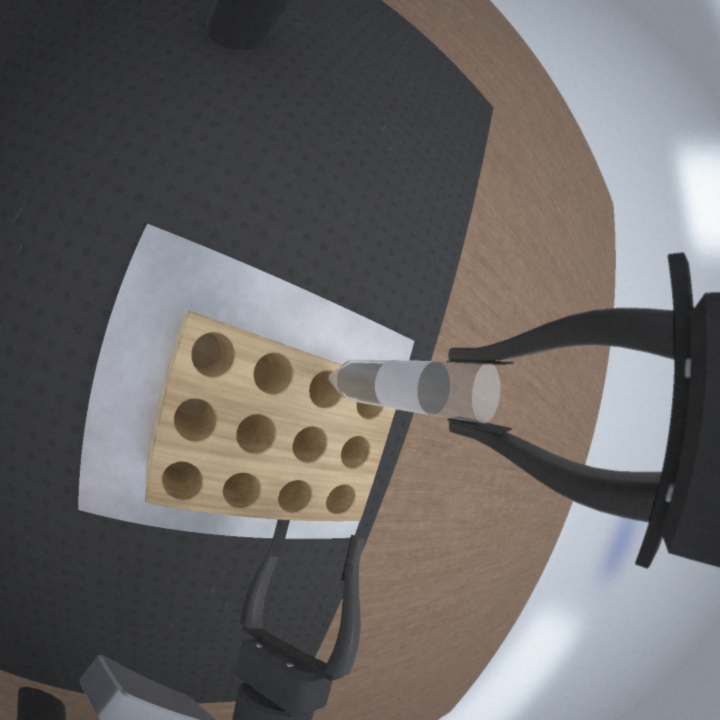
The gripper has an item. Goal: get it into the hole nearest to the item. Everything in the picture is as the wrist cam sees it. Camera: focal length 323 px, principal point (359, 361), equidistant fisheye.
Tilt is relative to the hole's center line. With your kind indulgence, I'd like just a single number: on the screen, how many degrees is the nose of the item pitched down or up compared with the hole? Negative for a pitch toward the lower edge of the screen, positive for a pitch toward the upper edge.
-5°

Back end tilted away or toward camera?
away

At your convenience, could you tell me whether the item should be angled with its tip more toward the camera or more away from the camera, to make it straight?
Away

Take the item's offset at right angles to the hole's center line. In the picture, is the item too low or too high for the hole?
It's too high in the picture.
